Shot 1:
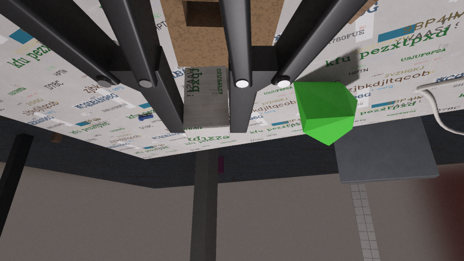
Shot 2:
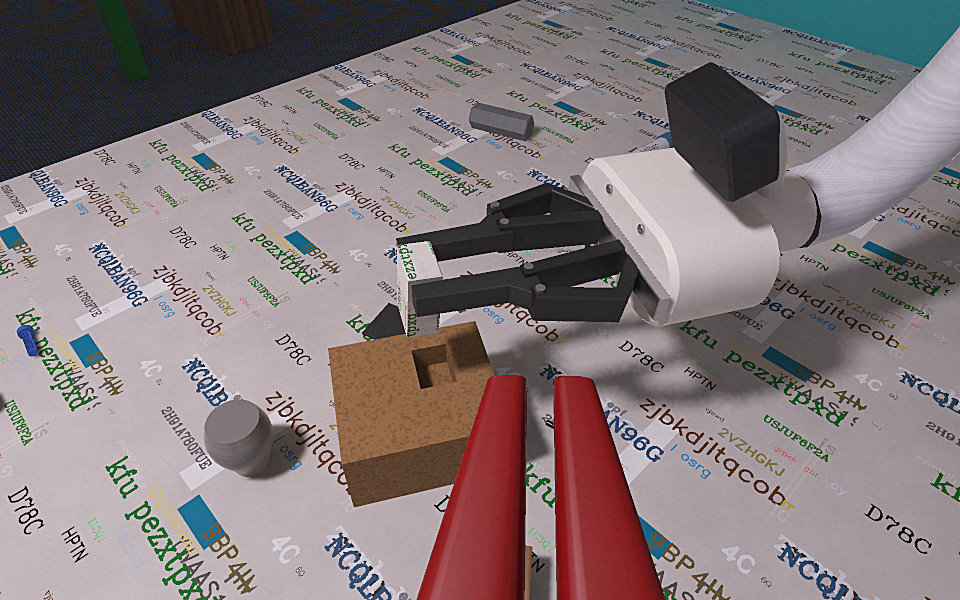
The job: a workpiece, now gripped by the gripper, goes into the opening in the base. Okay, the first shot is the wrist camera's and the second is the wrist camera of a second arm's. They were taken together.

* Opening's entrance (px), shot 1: (205,14)
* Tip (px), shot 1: (206,74)
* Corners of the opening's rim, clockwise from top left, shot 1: (181,0), (227,2), (227,27), (186,26)
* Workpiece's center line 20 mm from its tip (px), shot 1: (207,101)
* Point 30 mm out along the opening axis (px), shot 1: (203,51)
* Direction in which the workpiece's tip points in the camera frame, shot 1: [-0.07, -0.90, 0.44]
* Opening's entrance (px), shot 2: (433,365)
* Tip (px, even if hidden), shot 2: (417,318)
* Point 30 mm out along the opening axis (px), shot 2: (431,329)
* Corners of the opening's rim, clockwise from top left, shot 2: (411,350), (445,343), (457,381), (420,389)
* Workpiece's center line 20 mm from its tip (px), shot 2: (418,291)
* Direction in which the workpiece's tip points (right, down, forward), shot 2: [-0.10, 0.68, 0.73]
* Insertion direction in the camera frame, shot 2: [-0.01, 0.71, 0.70]
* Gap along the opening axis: 42.1 mm
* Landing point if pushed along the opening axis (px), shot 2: (422,370)
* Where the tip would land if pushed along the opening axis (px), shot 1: (209,23)
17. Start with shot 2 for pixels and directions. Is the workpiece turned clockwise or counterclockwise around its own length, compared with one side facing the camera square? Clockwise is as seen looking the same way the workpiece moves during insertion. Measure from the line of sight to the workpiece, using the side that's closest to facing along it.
Counterclockwise
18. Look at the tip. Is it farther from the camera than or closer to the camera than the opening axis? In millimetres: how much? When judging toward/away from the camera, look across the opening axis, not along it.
2.7 mm closer
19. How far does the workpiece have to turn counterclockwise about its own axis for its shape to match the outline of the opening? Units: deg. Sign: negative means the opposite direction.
-2
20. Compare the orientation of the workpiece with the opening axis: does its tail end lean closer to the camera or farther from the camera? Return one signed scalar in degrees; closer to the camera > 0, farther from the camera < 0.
3
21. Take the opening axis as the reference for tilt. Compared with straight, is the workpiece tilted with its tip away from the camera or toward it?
It's tilted with its tip away from the camera.
